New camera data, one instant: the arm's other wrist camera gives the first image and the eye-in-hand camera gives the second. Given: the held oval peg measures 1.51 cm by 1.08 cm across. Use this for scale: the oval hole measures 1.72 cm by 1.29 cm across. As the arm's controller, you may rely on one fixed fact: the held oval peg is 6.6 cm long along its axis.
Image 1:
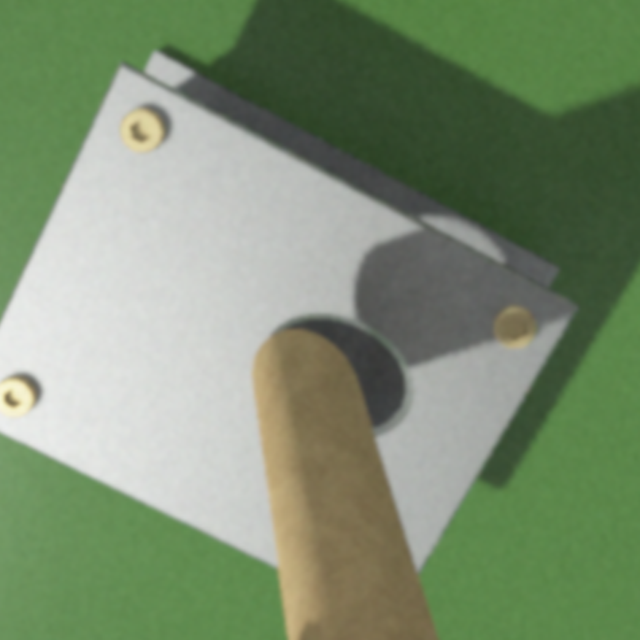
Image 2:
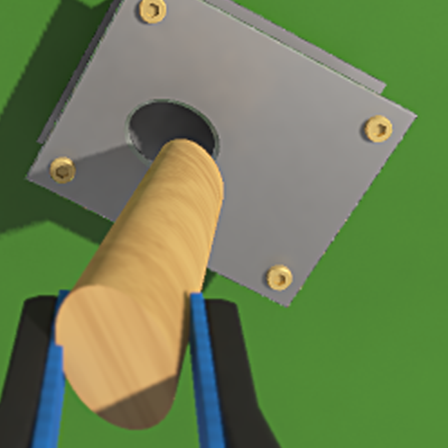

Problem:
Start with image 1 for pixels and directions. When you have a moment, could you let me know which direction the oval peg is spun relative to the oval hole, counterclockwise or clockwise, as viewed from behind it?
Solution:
Clockwise
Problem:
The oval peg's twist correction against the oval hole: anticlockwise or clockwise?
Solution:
The twist correction is anticlockwise.
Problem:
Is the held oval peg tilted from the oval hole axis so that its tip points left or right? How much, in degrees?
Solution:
left, 11°
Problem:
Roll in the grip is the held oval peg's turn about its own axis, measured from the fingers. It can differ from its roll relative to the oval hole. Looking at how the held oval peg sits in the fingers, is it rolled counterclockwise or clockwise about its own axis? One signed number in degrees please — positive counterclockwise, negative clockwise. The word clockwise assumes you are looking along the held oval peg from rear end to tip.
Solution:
27
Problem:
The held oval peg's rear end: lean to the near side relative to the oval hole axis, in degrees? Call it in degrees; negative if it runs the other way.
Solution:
-6
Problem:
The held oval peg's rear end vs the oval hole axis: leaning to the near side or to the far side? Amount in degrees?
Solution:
far side, 6°
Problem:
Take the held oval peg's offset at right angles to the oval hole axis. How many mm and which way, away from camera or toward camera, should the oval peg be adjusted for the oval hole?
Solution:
2 mm away from the camera.
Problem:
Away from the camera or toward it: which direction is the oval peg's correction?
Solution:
Away from the camera.
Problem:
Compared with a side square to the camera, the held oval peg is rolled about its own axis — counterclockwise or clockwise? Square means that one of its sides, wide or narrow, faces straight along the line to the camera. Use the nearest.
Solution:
counterclockwise
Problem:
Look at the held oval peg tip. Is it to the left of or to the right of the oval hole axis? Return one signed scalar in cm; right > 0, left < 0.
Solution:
-0.3
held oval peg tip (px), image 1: (307, 389)
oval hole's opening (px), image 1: (337, 377)
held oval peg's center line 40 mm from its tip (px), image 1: (357, 609)
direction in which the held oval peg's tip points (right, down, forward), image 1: [-0.15, -0.41, 0.90]
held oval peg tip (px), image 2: (189, 179)
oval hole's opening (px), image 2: (172, 138)
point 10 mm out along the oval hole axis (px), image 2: (174, 158)
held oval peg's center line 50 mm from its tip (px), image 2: (142, 292)
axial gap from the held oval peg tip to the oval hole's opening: 1.3 cm
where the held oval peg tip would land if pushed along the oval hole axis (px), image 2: (185, 152)
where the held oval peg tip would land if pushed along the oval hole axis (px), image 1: (315, 355)
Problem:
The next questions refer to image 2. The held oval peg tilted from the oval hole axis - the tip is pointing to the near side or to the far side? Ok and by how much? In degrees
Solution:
far side, 10°
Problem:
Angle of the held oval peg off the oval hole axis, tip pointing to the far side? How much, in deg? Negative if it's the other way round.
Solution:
10
